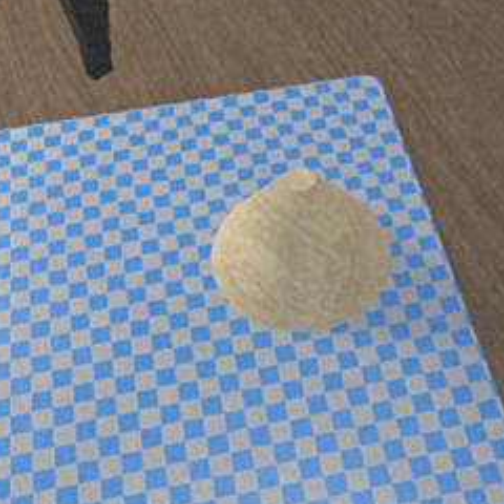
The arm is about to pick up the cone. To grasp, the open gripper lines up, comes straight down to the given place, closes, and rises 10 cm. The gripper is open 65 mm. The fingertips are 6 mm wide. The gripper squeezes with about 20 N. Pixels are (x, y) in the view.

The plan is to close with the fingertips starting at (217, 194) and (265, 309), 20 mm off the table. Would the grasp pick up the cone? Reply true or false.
false
